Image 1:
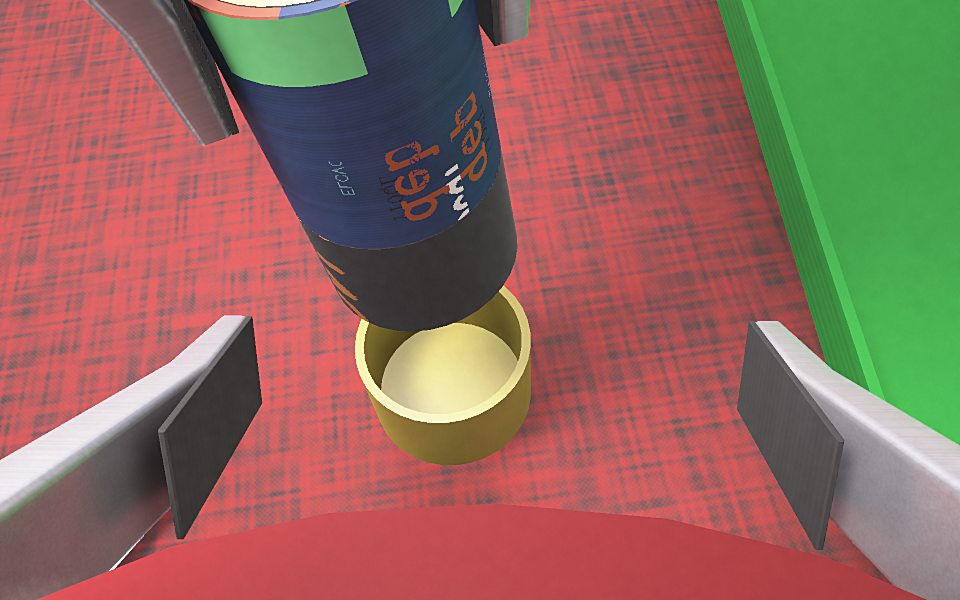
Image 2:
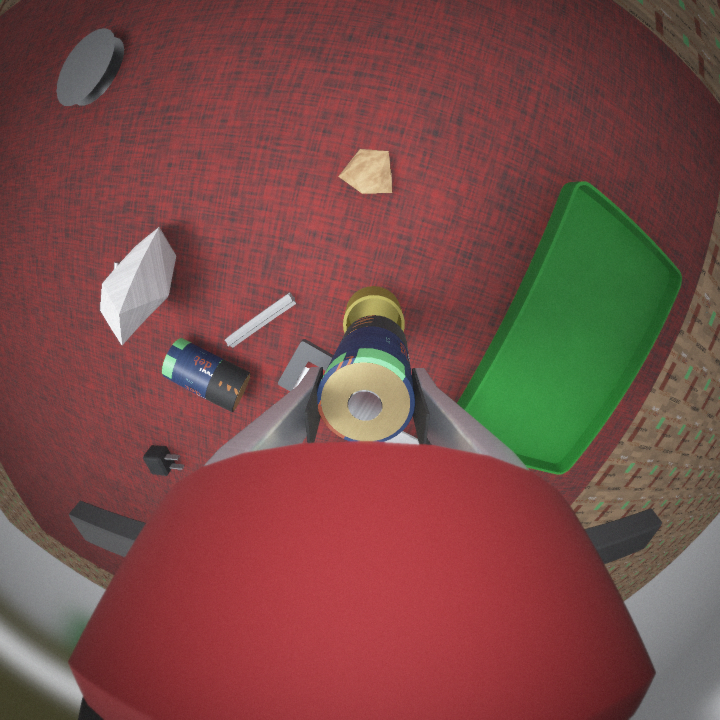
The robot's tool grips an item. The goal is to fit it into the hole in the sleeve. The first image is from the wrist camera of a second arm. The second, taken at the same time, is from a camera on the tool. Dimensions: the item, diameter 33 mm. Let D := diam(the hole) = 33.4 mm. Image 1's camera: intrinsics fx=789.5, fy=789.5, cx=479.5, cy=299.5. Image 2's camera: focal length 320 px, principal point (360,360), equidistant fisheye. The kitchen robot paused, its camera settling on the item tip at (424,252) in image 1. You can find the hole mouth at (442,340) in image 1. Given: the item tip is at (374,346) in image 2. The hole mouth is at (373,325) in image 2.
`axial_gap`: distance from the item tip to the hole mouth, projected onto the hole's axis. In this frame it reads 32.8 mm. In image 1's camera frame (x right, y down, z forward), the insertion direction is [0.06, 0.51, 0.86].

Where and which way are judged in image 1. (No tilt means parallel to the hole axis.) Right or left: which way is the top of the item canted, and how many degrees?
Left, 5 degrees

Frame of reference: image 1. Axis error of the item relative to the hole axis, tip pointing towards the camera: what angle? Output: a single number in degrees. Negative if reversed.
4

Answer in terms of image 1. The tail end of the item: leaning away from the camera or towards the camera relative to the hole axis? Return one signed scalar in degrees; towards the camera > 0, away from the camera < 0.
-4
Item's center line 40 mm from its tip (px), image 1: (361,71)
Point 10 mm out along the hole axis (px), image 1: (437,316)
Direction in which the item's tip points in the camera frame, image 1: [0.15, 0.55, 0.82]
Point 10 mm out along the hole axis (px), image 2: (374,330)
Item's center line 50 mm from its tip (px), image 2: (367,389)
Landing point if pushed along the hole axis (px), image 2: (373,325)
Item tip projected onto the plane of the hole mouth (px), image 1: (442,340)

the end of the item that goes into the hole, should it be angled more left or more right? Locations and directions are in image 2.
left

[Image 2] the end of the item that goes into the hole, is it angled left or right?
right

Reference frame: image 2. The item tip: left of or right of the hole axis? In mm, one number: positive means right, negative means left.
0.0

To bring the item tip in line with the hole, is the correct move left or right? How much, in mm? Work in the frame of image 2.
0.0 mm
